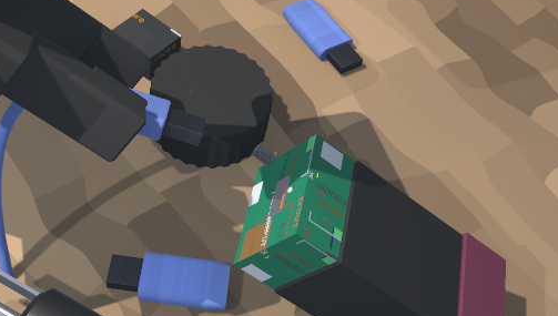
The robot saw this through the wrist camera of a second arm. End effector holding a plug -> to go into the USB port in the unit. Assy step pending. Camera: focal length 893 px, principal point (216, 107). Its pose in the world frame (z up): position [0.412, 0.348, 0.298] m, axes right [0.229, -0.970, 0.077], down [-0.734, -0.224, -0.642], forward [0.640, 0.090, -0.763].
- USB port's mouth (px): (279, 196)
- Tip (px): (202, 132)
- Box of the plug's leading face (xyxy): [198, 118, 206, 147]
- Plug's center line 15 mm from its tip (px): (155, 117)
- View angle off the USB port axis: 64°
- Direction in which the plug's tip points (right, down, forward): [0.95, 0.30, 0.06]
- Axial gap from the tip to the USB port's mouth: 33.7 mm
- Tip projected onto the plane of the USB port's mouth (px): (284, 187)
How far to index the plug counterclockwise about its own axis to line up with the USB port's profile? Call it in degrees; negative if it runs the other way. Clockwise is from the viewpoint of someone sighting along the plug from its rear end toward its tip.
-28
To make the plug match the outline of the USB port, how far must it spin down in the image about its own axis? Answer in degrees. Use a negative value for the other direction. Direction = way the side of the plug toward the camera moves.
28
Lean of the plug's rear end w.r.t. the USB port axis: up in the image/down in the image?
Down
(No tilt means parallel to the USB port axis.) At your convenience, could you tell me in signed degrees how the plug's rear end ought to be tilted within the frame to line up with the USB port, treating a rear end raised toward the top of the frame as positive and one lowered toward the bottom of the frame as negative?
+16°
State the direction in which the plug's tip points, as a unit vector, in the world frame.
[0.04, -0.98, -0.17]
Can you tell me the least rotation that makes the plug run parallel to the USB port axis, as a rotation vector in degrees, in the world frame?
[23, 1, -2]
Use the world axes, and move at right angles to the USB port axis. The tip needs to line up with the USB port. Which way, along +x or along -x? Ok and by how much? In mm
-x, 2.7 mm
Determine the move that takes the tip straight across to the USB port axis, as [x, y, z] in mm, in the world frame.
[-2.7, 0.8, -1.3]
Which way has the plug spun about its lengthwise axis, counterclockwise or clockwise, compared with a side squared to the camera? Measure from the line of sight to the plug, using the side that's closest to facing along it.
Clockwise
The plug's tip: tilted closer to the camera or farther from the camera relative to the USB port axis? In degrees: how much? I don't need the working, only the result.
Closer, 16°
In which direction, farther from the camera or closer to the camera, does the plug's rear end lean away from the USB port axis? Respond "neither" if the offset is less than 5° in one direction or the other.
Farther
